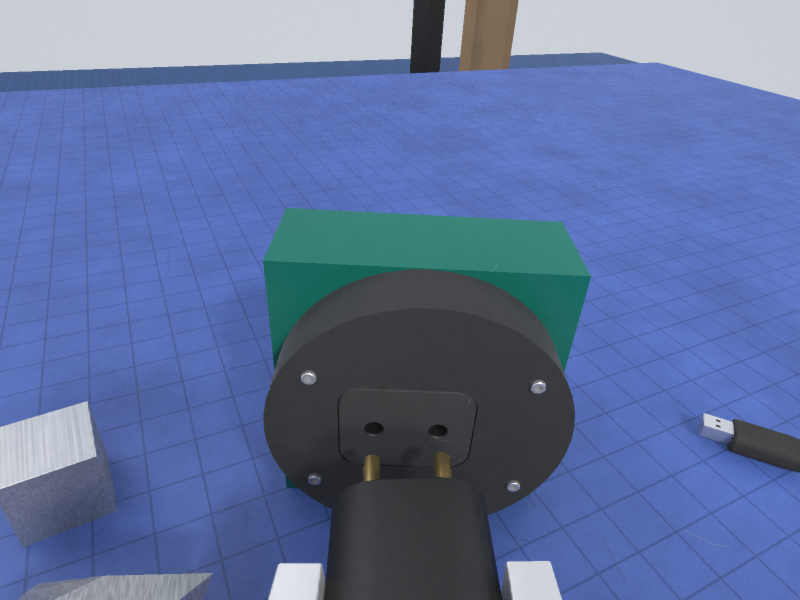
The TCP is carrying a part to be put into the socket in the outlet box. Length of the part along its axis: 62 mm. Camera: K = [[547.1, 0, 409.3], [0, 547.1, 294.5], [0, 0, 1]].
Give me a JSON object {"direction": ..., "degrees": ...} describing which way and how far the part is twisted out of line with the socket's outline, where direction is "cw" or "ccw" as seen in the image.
{"direction": "ccw", "degrees": 4}

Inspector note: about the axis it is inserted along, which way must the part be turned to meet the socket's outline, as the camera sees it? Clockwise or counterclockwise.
clockwise

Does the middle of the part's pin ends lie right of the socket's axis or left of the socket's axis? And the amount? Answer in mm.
0 mm

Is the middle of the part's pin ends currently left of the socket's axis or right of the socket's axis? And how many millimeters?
0 mm

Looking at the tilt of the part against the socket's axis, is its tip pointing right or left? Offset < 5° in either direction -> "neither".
neither

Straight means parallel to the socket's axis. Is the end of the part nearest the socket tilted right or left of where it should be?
left

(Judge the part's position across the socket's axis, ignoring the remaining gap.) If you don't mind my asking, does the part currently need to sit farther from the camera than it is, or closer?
farther

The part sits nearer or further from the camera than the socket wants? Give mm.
Nearer, 3 mm.

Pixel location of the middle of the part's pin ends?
[406, 457]

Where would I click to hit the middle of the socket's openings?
[406, 430]

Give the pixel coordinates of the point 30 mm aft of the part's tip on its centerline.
[411, 561]

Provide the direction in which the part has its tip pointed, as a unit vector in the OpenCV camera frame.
[-0.04, -0.55, 0.83]

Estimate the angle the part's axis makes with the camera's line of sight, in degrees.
50°

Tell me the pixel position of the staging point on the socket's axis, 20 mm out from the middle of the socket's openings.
[405, 487]

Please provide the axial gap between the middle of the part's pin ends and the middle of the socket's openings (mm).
12 mm

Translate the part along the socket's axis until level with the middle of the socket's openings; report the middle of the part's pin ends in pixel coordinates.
[406, 423]

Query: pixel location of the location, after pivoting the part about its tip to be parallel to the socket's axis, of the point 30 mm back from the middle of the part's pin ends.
[406, 561]
